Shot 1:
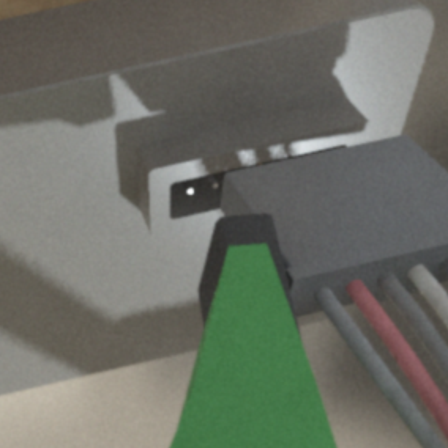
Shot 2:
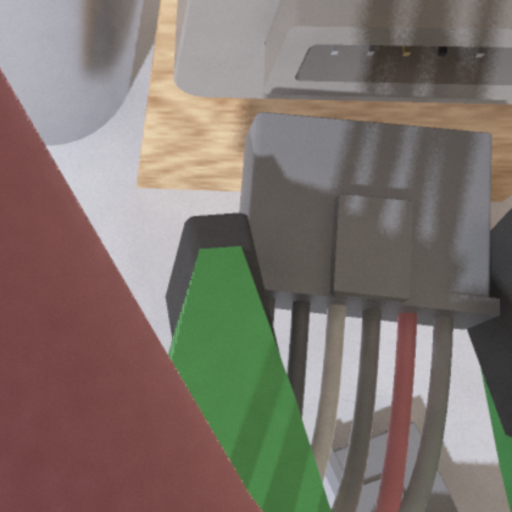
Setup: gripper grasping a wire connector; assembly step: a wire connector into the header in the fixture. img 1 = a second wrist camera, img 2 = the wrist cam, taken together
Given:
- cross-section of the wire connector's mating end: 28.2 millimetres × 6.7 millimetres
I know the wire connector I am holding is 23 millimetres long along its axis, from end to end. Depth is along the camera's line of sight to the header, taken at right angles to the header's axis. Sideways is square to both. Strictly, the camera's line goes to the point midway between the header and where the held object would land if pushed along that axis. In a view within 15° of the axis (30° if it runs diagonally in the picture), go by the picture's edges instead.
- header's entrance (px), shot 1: [256, 182]
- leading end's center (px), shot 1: [311, 171]
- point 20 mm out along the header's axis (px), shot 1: [310, 265]
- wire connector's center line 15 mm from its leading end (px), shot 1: [365, 234]
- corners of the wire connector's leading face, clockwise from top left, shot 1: [223, 172], [407, 132], [392, 171], [218, 210]
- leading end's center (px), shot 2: [363, 134]
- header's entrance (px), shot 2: [424, 65]
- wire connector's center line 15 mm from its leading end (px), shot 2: [357, 245]
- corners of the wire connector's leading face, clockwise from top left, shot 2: [258, 110], [494, 131], [463, 157], [244, 137]
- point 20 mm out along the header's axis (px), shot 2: [427, 221]
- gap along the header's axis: 6.4 mm
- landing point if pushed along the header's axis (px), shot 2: [363, 88]
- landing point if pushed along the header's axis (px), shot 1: [293, 148]
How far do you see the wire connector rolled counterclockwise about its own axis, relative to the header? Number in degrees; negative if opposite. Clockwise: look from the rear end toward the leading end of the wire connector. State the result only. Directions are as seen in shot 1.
-3
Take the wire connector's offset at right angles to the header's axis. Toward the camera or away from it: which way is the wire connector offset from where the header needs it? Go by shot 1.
Toward
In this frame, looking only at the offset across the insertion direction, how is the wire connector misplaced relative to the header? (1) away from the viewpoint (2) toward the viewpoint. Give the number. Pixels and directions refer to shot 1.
2
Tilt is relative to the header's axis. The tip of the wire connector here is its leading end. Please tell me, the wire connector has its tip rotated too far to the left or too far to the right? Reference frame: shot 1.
Too far to the left.
